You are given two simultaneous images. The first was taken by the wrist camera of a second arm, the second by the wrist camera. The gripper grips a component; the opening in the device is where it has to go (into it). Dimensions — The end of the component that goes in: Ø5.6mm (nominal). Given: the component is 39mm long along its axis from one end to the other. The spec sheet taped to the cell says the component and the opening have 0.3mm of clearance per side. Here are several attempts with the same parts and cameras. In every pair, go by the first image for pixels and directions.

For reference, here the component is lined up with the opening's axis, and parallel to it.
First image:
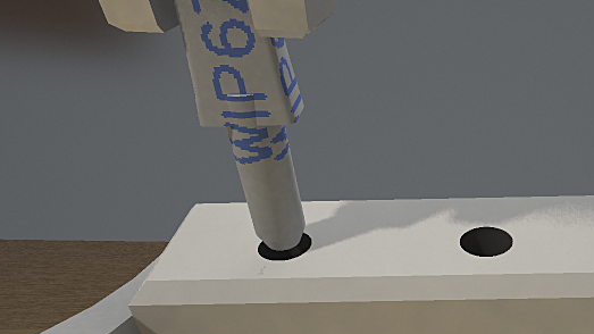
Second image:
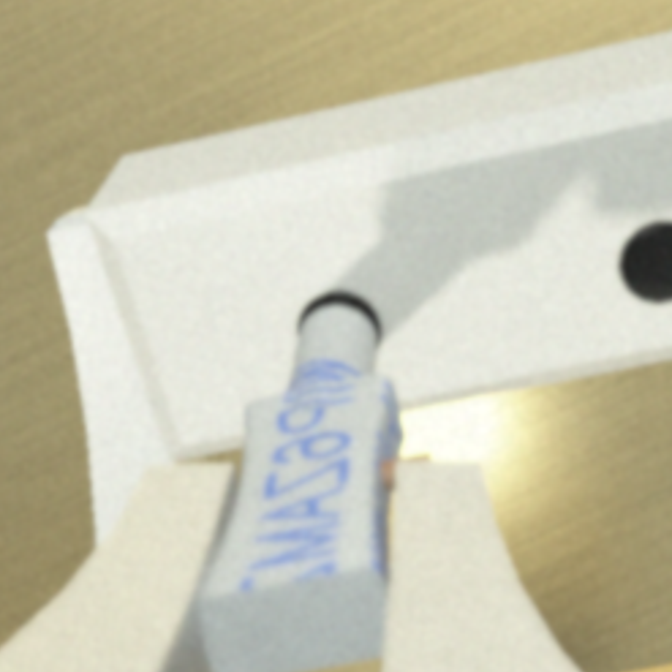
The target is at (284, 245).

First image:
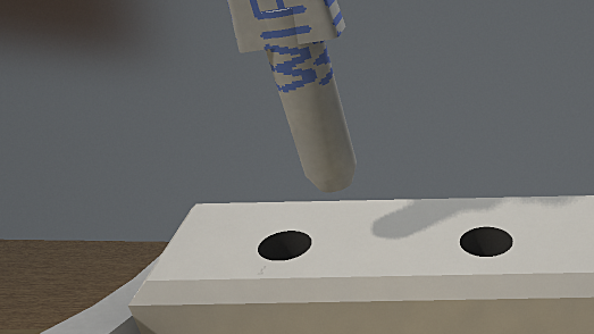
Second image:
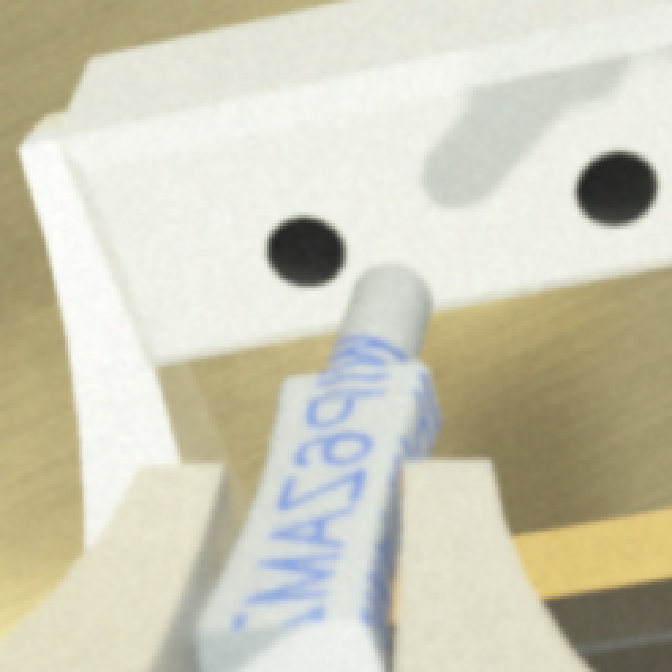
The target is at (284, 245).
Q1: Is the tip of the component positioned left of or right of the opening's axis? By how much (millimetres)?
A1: Right, 7 mm
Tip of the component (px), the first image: (335, 184)
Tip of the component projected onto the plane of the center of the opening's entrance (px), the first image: (345, 243)
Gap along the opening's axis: 8 mm

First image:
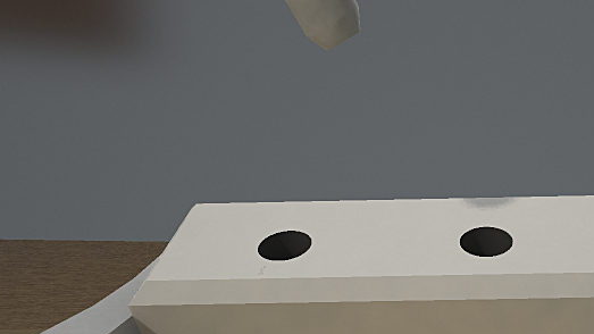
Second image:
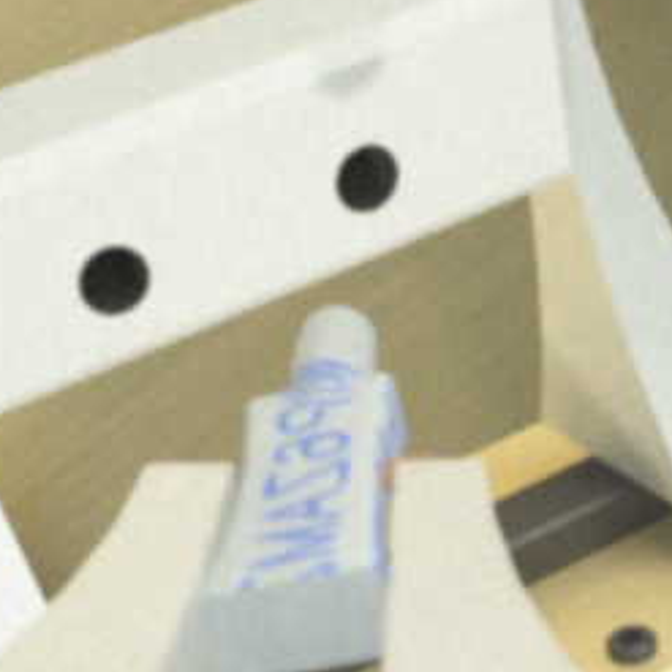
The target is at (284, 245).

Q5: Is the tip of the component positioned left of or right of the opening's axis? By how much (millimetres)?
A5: Right, 10 mm
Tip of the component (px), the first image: (343, 41)
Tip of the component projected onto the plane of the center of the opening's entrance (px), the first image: (371, 239)
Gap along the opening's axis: 22 mm
